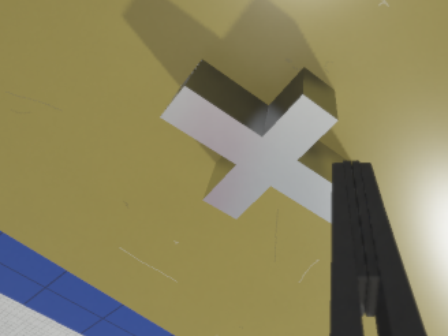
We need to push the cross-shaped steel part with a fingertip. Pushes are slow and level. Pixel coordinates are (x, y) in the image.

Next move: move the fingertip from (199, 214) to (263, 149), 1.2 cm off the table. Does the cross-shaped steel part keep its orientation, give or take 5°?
Yes.
